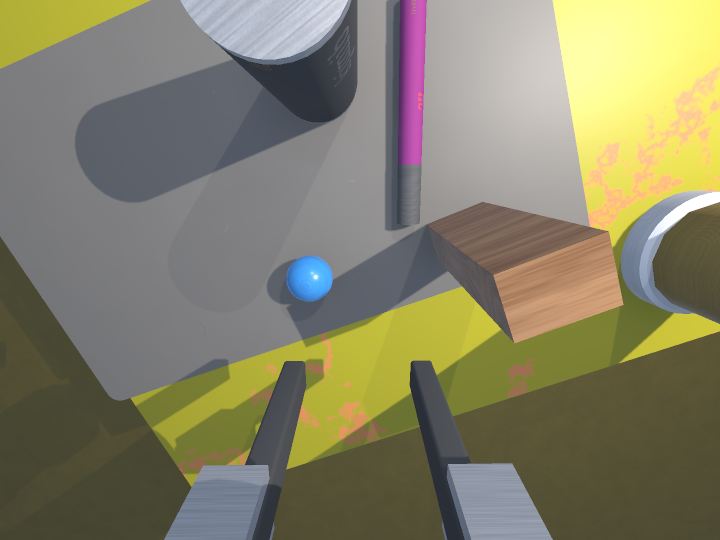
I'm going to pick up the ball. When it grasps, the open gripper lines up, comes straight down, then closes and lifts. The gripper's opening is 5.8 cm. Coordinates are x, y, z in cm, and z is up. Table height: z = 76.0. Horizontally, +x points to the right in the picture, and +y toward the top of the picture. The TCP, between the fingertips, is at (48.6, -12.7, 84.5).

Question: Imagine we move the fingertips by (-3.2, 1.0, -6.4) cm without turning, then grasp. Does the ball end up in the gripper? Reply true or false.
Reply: false

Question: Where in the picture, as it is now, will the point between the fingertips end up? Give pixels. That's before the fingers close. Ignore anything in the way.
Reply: (314, 311)

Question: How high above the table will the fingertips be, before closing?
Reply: 2.1 cm

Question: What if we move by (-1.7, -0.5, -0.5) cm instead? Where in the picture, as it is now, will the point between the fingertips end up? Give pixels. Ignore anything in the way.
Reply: (328, 377)

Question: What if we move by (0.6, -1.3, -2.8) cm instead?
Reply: (367, 366)

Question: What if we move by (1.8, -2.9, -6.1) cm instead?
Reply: (381, 360)
